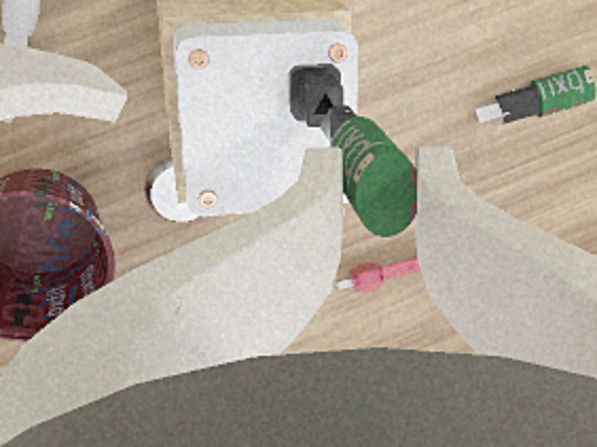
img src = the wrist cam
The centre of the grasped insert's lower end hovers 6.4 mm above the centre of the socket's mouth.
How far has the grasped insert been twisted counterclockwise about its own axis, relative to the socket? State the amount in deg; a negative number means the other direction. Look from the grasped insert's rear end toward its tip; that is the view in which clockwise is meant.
0
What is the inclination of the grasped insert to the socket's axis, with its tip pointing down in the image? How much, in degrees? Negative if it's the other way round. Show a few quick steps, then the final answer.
Tip at (331, 119)
50 mm back along its center line: (384, 190)
If it were straight, that would be at (386, 196)
The difference has a component of 6.4 px up in the image
At about 4.83 px/mm, that's 6.4 / 4.83 = 1.3 mm
Its rear end leans asin(1.3 / 50) = 1° that way, so its tip points down in the image
So: 1
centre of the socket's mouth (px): (325, 106)
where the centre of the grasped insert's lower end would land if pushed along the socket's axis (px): (326, 111)
